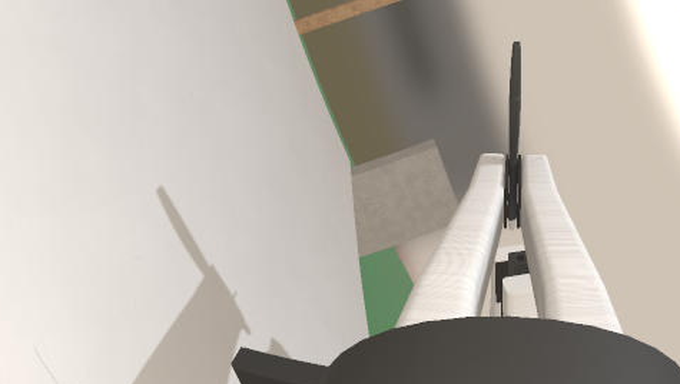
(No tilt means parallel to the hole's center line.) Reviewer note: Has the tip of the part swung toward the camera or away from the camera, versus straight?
The tip has swung 2° away from the camera.
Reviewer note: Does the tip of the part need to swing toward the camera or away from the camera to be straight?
The tip needs to swing 2° toward the camera.
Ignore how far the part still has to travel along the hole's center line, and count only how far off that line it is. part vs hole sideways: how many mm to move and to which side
3.2 mm, right
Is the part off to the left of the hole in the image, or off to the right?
It's off to the left.
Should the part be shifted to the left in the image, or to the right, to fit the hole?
It should be shifted to the right.
